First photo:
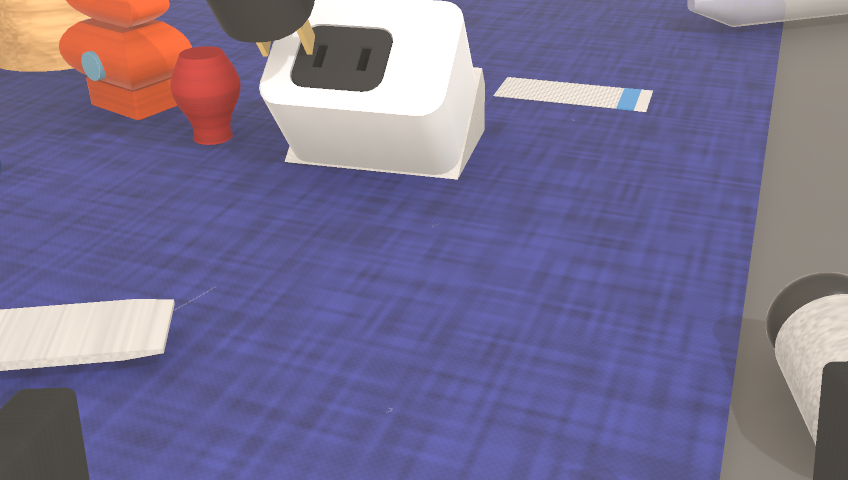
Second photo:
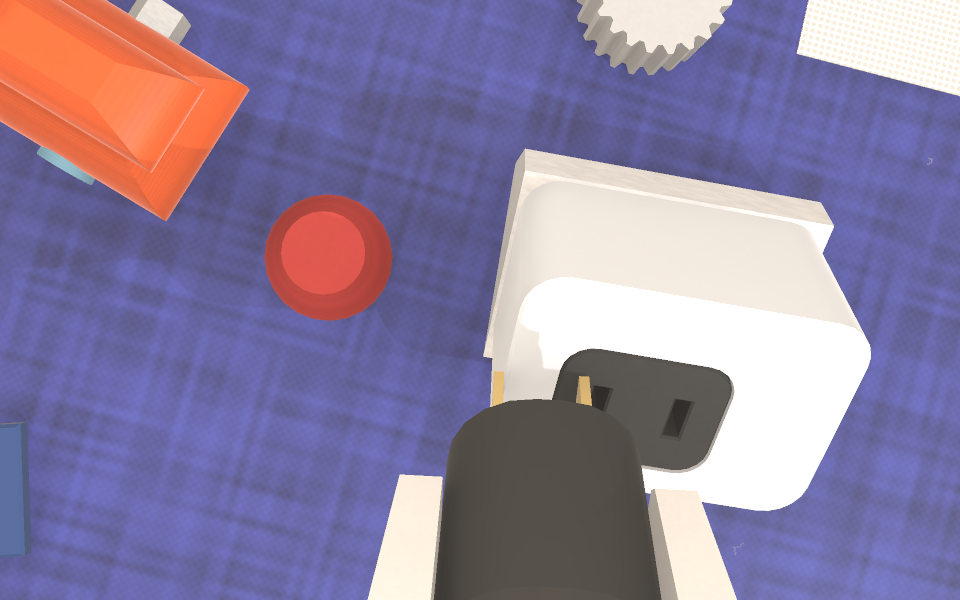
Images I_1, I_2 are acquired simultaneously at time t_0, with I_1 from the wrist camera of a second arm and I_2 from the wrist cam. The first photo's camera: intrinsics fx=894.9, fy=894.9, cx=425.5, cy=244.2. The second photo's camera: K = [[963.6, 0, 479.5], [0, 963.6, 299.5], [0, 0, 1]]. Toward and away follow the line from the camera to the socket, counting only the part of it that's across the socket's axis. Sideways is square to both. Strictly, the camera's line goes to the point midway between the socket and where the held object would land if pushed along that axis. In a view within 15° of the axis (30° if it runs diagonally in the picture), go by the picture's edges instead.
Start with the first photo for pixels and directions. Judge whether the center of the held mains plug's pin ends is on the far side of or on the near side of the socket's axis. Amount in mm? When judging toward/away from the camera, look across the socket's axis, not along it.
Far side, 10.2 mm
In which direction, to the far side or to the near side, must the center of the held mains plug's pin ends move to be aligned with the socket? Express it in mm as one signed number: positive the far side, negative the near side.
-10.2
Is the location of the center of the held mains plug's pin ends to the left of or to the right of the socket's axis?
Left
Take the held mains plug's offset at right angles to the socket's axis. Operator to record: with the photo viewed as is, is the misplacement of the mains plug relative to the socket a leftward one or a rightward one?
Leftward
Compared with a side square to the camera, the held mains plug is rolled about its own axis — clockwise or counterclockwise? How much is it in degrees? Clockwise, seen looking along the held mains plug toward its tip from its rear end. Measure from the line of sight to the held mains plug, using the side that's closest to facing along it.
Clockwise, 28°
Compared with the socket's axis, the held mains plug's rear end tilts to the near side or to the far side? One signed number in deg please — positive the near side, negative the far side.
0
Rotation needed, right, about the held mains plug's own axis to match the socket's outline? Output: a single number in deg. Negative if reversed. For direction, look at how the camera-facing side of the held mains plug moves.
-8
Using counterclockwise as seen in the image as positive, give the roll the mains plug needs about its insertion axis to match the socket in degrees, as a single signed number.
-8
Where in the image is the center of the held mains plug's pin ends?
(289, 46)
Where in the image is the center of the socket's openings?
(341, 56)
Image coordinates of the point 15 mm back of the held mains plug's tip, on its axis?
(272, 11)
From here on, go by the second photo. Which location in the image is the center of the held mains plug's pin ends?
(539, 389)
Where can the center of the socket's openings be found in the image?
(637, 413)
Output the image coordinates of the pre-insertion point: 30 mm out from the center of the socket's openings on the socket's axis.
(660, 564)
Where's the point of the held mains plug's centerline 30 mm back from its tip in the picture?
(543, 537)
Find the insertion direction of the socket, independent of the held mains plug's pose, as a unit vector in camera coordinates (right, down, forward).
[0.04, -0.54, 0.84]
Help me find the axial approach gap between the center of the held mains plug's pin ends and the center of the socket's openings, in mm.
0.3 mm
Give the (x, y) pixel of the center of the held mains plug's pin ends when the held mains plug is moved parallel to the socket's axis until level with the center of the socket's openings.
(539, 387)
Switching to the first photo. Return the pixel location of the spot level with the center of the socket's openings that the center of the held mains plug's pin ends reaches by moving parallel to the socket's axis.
(289, 47)
